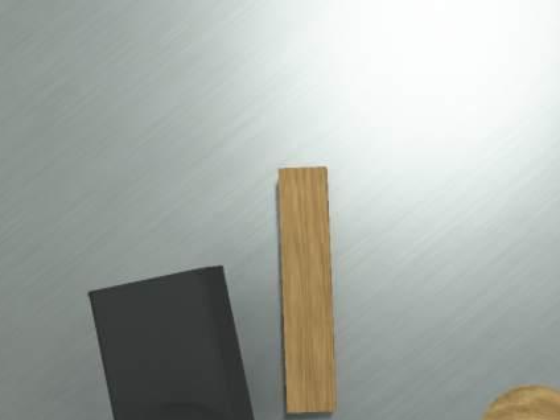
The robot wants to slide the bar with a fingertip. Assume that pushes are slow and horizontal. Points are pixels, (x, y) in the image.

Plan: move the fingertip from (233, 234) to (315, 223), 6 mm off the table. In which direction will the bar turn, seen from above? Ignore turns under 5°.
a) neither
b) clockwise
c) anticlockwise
b
